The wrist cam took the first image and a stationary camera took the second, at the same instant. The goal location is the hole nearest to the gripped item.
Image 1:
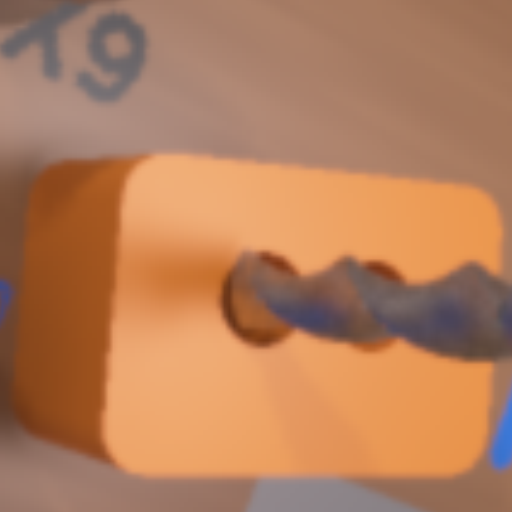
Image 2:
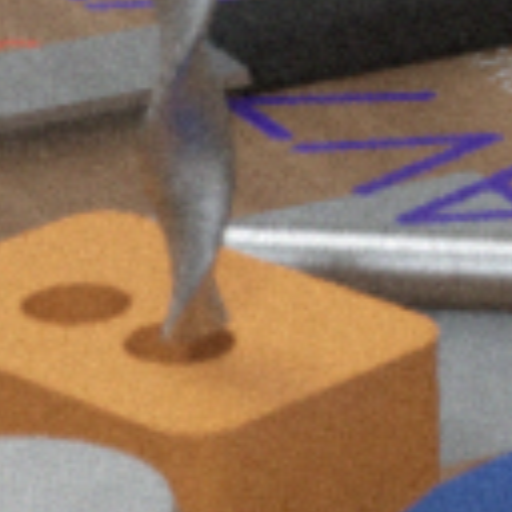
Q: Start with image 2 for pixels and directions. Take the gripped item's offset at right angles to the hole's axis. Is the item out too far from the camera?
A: No

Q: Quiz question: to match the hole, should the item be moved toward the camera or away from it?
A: Away from it

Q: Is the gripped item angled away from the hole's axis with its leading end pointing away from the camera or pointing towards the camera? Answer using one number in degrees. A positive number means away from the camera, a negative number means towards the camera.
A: 0

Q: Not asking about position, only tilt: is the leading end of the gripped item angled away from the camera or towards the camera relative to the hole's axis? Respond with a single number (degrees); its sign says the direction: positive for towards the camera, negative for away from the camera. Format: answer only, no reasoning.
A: 0

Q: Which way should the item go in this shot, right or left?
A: It should go left.
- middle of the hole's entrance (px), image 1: [263, 299]
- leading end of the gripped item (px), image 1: [247, 288]
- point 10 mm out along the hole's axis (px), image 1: [302, 303]
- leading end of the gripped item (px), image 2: [194, 329]
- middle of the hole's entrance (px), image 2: [179, 342]
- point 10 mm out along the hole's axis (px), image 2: [175, 249]
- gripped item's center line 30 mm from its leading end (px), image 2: [182, 40]
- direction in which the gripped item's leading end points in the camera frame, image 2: [0.02, 0.90, 0.43]
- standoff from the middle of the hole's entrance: 2.8 mm
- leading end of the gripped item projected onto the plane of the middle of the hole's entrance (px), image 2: [195, 355]
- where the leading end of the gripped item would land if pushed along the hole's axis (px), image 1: [237, 287]
